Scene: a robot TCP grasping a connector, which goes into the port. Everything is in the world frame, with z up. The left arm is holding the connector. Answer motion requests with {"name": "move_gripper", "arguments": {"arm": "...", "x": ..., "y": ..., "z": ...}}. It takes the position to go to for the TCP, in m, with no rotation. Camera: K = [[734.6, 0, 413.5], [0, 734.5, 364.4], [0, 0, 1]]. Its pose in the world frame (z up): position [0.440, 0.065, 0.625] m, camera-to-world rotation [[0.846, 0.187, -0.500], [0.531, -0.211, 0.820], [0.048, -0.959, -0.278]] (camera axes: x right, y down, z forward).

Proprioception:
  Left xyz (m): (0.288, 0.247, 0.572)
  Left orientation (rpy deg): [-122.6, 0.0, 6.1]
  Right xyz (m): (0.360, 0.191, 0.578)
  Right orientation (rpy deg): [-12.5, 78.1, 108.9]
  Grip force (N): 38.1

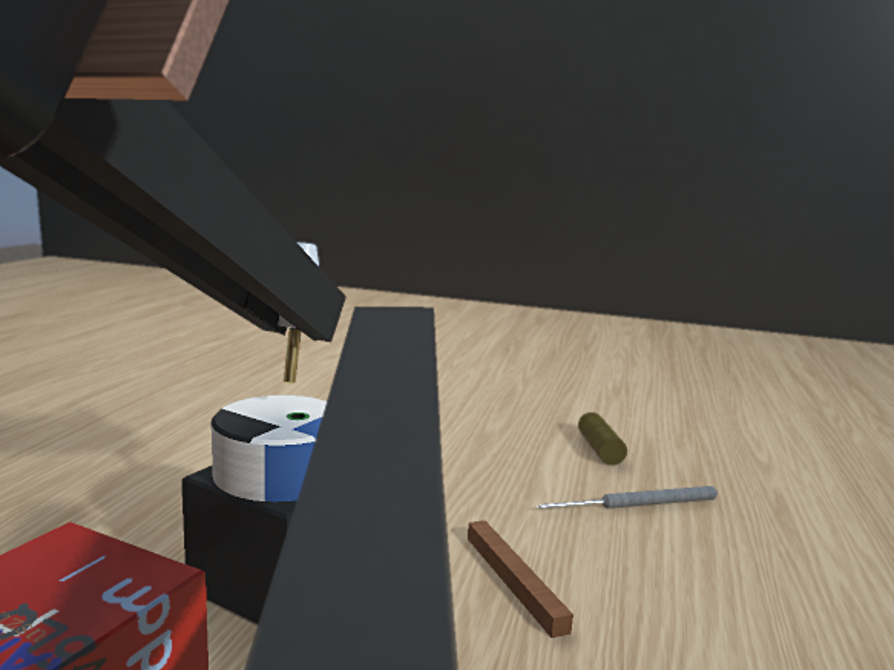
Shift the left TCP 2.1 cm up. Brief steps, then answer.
Now at (0.288, 0.247, 0.572)
Move by (0.000, 0.000, 0.021)
x: 0.288 + 0.000 = 0.288
y: 0.247 + 0.000 = 0.247
z: 0.572 + 0.021 = 0.593
Final answer: {"name": "move_gripper", "arguments": {"arm": "left", "x": 0.288, "y": 0.247, "z": 0.593}}
